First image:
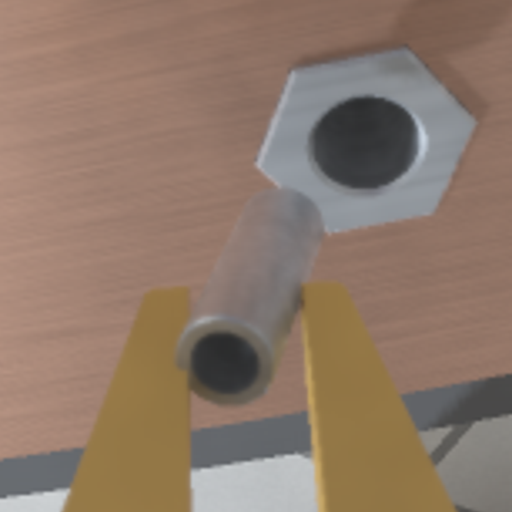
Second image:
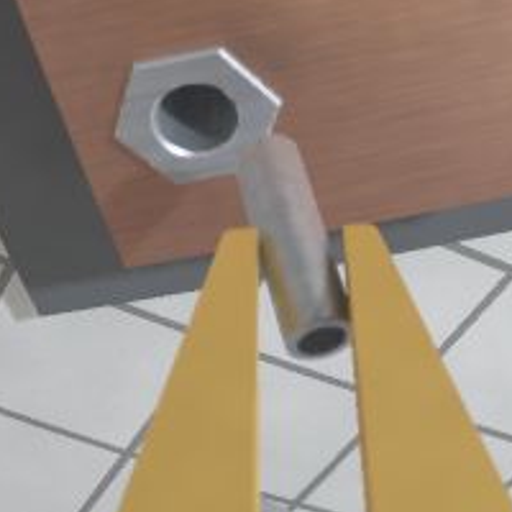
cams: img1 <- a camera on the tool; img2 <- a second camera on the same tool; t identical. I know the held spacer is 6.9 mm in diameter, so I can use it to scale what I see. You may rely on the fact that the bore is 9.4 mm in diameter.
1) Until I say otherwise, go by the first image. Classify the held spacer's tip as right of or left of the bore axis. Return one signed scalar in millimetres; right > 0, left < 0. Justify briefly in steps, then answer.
Leading end at [282, 226], bore at [366, 147]
Gap along the axis ≈ 9.2 mm
Pushed straight in, it lands at [278, 165]
Its miss has a component of 90.0 px left
Scale that way ≈ 11.6 px/mm
Offset = 90.0 / 11.6 = 7.8 mm
Answer: -7.8
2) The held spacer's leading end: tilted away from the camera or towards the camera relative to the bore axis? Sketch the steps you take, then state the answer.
Leading end at [282, 226]
20 mm back along its center line: [233, 342]
If it were straight, that would be at [291, 391]
The difference has a component of 47.3 px towards the camera
At about 11.06 px/mm, that's 47.3 / 11.06 = 4.3 mm
Its tail end leans asin(4.3 / 20) = 12° that way, so its leading end points away from the camera
Answer: Away
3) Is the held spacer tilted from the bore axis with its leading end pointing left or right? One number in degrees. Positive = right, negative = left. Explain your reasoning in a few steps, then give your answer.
Leading end at [282, 226]
20 mm back along its center line: [233, 342]
If it were straight, that would be at [291, 391]
The difference has a component of 51.0 px left
At about 14.45 px/mm, that's 51.0 / 14.45 = 3.5 mm
Its tail end leans asin(3.5 / 20) = 10° that way, so its leading end points right
Answer: 10
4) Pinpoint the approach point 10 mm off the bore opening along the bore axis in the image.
[377, 213]
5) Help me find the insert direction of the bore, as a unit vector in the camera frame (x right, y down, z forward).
[-0.03, -0.51, 0.86]
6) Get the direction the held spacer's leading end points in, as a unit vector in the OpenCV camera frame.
[0.17, -0.33, 0.93]
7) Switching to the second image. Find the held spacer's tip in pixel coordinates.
[265, 157]
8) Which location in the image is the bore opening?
[196, 121]
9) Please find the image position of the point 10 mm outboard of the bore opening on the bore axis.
[193, 176]
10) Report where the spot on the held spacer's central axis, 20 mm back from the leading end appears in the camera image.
[313, 314]
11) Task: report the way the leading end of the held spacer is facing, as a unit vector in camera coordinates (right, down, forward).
[-0.25, -0.70, 0.67]
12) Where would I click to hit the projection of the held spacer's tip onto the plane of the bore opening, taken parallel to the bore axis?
[264, 106]
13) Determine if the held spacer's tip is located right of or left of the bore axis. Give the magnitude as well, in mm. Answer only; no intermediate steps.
Right, 7.5 mm
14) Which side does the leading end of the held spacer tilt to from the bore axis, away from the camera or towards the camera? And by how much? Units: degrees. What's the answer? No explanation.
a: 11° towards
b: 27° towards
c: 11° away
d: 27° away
a
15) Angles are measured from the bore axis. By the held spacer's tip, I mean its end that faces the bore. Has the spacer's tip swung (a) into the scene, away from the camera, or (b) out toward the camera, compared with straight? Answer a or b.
b
